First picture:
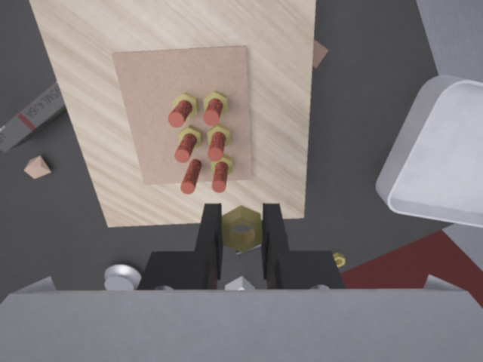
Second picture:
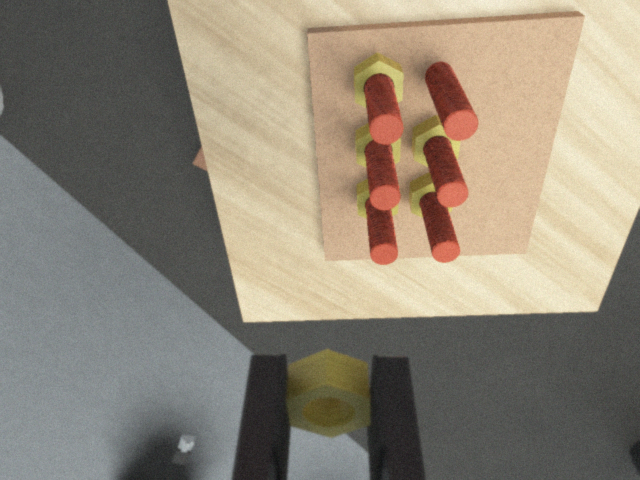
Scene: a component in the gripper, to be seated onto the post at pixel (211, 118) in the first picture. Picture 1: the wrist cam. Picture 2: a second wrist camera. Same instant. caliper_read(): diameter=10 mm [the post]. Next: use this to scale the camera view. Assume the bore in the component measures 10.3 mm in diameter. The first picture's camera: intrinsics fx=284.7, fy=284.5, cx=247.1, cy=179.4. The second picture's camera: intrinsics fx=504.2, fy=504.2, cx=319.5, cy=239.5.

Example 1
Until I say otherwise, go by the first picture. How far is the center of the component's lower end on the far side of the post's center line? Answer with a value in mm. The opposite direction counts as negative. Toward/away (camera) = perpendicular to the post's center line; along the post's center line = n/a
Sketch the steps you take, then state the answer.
The first picture: leading end at (242, 222), post at (211, 118)
The second picture: leading end at (329, 376), post at (384, 255)
Let g be the gap along the axis, d the offset away from the first picture's camera, and s the offset to the right in the first picture
s ≈ 22.8 mm
In the first picture it looks 36.3 mm out along the axis: 0.29 g + 0.93 d - 0.21 s = 36.3
In the second picture it looks 23.7 mm out along the axis: 0.65 g - 0.72 d - 0.24 s = 23.7
Solving: g = 69.7 mm, d = 22.4 mm
Answer: 22.4
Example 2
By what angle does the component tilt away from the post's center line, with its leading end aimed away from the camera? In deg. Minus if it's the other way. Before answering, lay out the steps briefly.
Leading end at (242, 222)
10 mm back along its center line: (242, 237)
If it were straight, that would be at (242, 237)
The difference has a component of 0.0 px towards the camera
At about 2.0 px/mm, that's 0.0 / 2.0 = 0.0 mm
Its rear end leans asin(0.0 / 10) = 0° that way
Answer: 0
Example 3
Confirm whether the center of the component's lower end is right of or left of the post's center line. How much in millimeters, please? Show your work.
Leading end at (242, 222), post at (211, 118)
Gap along the axis ≈ 69.0 mm
Pushed straight on, it lands at (242, 157)
Its miss has a component of 37.0 px right
Scale that way ≈ 1.62 px/mm
Offset = 37.0 / 1.62 = 22.8 mm
Answer: right, 22.8 mm
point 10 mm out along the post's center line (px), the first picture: (209, 123)
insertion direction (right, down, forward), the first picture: [-0.01, -0.47, 0.88]
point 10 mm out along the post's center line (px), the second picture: (386, 274)
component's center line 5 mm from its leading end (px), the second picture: (328, 397)
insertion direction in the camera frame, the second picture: [0.02, -0.63, 0.78]
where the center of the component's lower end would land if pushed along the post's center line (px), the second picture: (330, 192)
